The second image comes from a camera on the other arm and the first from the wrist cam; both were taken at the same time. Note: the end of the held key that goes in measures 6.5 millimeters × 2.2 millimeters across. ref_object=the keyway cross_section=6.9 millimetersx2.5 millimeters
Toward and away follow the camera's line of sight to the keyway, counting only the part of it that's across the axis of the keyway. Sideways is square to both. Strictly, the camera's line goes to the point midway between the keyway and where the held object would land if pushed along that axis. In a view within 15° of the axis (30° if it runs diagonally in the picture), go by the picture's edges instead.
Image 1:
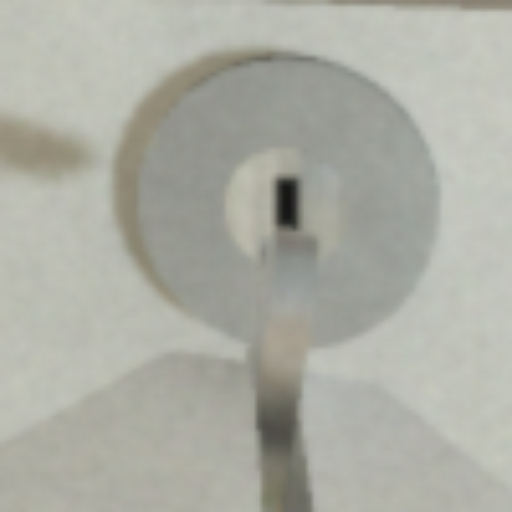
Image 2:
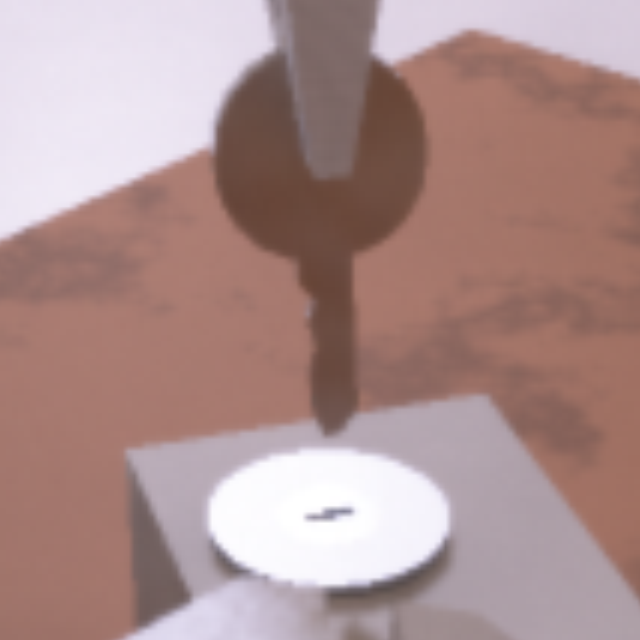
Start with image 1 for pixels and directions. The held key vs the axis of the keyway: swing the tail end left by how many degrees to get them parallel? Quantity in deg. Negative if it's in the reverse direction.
8
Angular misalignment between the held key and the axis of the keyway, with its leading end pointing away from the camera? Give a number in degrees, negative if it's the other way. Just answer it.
3
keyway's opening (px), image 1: [286, 209]
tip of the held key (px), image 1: [268, 248]
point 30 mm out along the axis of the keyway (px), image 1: [238, 313]
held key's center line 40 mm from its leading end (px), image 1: [269, 415]
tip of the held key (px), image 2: [330, 431]
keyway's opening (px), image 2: [329, 514]
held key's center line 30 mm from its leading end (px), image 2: [320, 190]
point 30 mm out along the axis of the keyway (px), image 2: [331, 300]
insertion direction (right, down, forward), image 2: [-0.02, 0.80, 0.59]
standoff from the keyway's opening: 12.2 mm
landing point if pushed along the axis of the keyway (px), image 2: [329, 514]
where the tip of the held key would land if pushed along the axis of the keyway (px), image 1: [286, 210]
